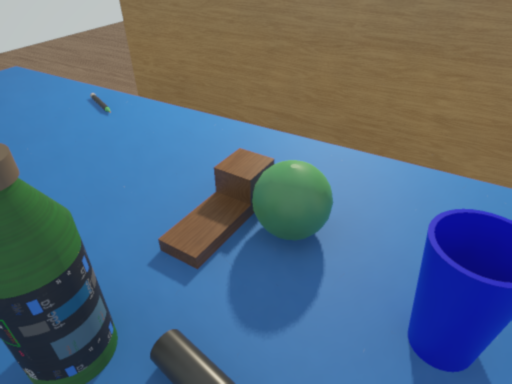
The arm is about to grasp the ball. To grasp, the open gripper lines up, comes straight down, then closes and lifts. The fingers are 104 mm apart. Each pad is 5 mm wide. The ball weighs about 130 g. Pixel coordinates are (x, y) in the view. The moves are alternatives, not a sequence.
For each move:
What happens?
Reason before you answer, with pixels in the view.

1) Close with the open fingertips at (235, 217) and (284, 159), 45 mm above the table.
Way in: clear.
The fingers overlap it by 16 mm from their tips.
They meet a corner or a slope.
That's too steep for friction to hold.
Answer: It slips out as the fingers close.

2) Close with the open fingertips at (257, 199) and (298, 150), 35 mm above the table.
Way in: a finger hits the ball at (258, 182).
Answer: A finger hits the ball on the way in.
